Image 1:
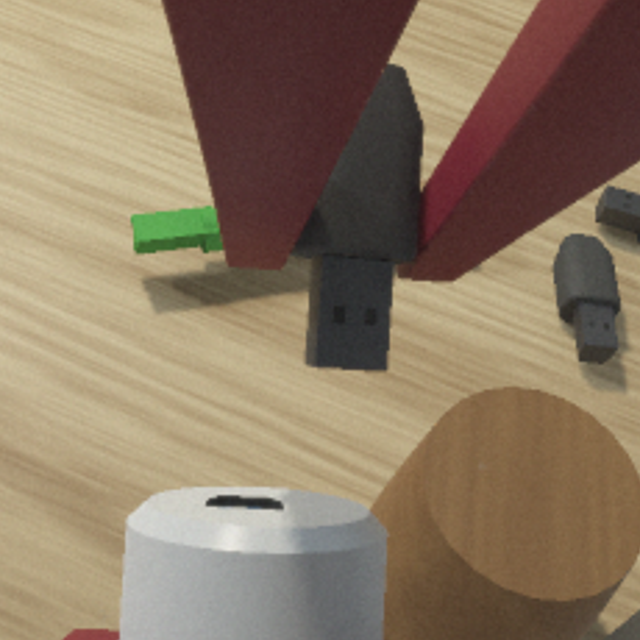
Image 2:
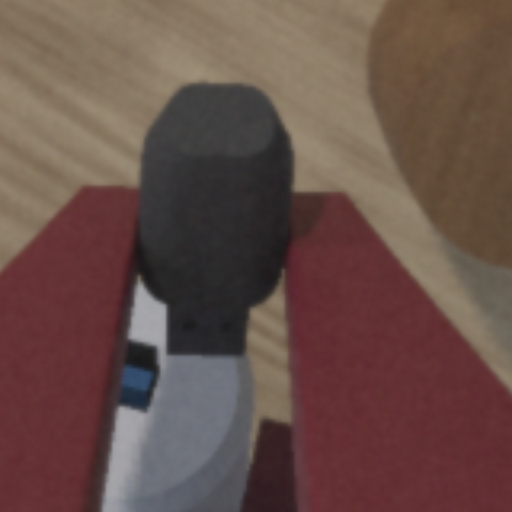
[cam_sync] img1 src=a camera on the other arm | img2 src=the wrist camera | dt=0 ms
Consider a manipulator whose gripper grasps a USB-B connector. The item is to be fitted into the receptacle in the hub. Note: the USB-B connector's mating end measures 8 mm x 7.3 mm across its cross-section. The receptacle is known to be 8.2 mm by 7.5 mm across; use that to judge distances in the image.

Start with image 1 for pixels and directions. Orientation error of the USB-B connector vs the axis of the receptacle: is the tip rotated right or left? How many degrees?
left, 1°

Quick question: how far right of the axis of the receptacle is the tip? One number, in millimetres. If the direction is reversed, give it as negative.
9.6

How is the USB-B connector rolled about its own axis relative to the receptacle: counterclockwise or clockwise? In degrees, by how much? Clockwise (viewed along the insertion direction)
counterclockwise, 13°

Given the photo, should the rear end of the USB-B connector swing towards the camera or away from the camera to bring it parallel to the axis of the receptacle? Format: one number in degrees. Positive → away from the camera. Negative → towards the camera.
0

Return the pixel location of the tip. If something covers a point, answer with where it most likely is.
[341, 368]

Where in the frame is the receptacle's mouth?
[245, 502]

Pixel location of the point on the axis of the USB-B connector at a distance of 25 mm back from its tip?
[356, 140]

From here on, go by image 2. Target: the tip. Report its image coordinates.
[206, 322]

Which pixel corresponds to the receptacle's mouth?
[123, 371]

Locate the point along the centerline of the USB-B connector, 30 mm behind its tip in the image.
[219, 139]

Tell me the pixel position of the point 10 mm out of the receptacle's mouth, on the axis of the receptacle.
[121, 323]

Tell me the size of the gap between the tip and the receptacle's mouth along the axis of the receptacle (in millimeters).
15.0 mm

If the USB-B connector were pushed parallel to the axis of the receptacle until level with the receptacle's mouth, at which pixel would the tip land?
[203, 396]

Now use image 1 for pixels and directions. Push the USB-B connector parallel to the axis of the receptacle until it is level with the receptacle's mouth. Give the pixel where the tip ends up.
[334, 507]
